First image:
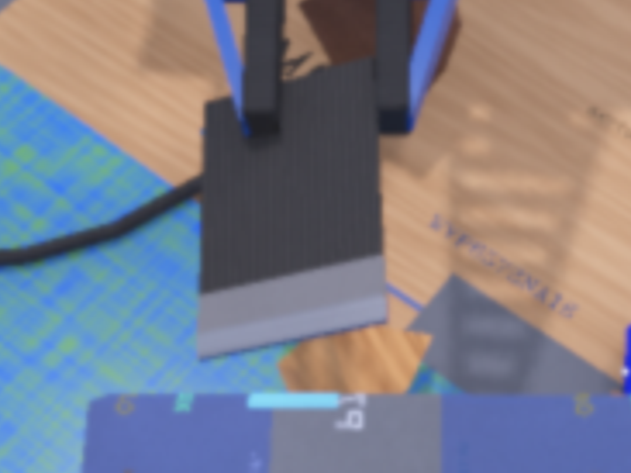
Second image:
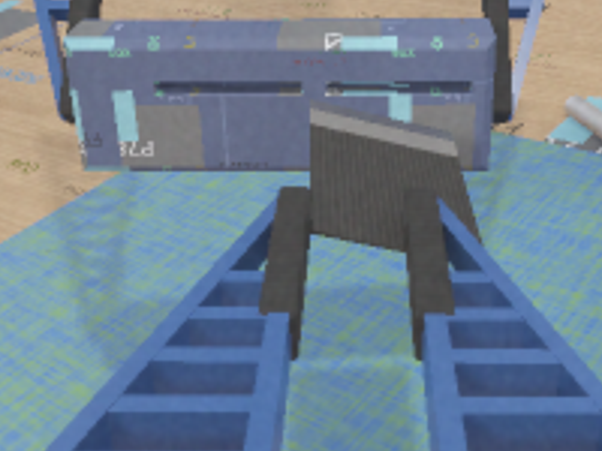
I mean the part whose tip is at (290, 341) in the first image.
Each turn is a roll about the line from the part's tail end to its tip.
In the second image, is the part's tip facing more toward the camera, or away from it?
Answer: Away
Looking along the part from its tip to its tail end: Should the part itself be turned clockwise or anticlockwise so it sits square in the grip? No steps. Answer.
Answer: Clockwise
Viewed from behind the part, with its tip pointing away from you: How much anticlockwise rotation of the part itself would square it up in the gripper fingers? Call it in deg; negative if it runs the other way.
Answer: 15
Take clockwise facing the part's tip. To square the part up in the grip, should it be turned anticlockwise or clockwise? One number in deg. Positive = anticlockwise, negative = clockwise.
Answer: -15
